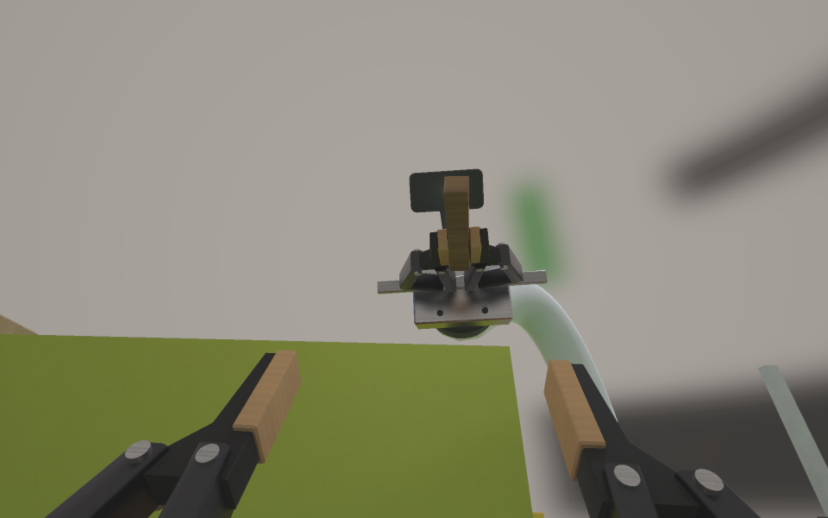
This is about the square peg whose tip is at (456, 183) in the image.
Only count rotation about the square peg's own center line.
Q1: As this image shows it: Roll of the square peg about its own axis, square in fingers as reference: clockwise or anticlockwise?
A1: Clockwise
